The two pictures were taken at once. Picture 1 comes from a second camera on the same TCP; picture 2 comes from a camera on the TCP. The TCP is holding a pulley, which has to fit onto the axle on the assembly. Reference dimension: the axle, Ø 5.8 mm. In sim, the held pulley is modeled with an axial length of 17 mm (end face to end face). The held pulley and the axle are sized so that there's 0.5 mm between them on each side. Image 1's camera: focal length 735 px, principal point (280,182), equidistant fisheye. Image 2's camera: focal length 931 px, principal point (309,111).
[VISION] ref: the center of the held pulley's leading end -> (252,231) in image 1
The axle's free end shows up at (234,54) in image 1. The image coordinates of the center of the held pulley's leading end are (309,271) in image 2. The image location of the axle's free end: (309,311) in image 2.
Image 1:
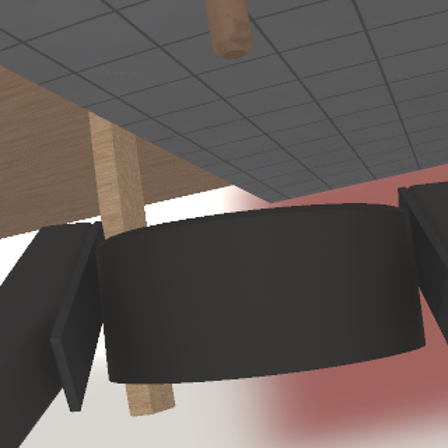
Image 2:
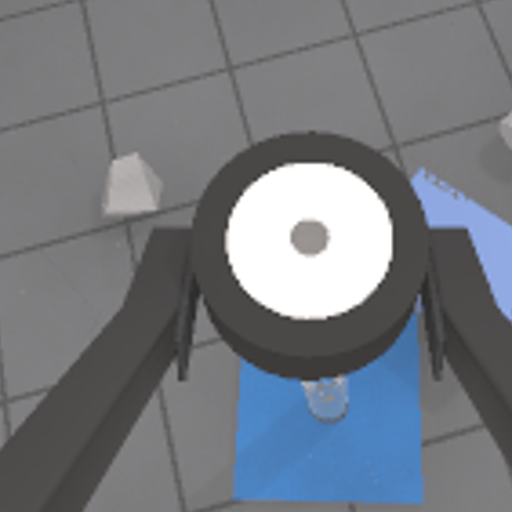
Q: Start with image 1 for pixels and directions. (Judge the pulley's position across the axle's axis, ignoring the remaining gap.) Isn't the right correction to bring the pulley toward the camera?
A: Yes
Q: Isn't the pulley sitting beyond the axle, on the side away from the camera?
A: Yes
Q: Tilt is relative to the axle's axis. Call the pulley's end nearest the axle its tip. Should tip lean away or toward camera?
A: away
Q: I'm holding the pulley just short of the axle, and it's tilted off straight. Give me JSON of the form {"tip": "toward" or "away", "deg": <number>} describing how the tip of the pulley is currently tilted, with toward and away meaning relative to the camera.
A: {"tip": "toward", "deg": 2}
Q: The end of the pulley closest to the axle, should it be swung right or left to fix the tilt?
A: It should be swung left.
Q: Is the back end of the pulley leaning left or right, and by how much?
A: Left, 3°
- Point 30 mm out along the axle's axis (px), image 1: (270,267)
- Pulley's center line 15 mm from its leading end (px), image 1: (265,344)
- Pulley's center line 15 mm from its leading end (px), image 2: (309,242)
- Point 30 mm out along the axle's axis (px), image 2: (299,268)
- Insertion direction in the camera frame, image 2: [0.06, 0.45, 0.89]
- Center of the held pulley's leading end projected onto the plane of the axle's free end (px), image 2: (316,306)
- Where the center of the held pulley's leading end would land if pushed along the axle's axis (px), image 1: (223,59)
